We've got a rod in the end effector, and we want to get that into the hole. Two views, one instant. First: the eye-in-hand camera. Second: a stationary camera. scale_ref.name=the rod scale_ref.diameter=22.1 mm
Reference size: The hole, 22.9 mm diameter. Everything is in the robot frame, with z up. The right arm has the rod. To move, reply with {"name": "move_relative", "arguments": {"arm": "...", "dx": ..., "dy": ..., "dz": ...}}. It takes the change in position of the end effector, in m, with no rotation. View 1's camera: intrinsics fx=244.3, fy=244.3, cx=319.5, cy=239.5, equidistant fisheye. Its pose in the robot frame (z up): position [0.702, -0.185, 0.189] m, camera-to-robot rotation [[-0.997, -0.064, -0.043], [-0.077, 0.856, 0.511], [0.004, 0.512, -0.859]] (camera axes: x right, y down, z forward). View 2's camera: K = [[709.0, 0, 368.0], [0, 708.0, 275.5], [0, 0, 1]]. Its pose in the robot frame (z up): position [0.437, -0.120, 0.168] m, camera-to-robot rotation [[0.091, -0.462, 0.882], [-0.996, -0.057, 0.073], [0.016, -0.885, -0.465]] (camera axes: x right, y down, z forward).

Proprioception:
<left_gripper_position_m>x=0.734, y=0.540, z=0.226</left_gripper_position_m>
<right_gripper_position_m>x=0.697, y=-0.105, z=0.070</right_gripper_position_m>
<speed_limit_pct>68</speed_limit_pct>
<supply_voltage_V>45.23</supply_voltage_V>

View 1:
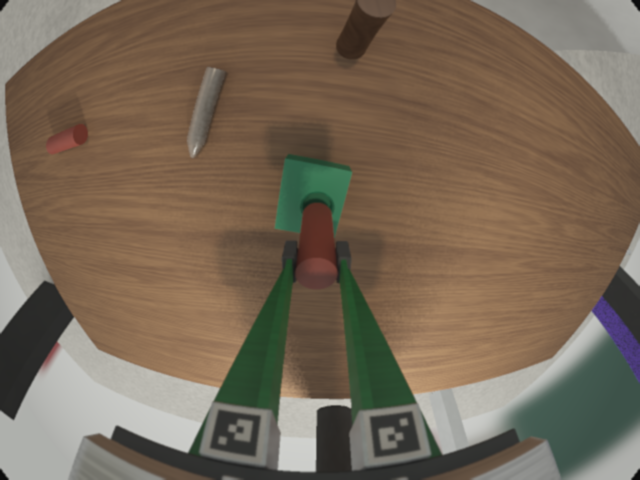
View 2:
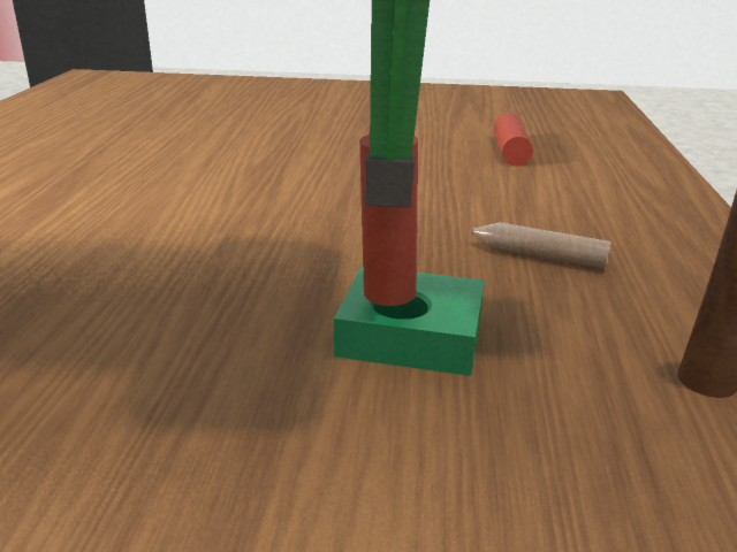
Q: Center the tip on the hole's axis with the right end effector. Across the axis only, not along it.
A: {"name": "move_relative", "arguments": {"arm": "right", "dx": 0.000, "dy": -0.005, "dz": 0.000}}
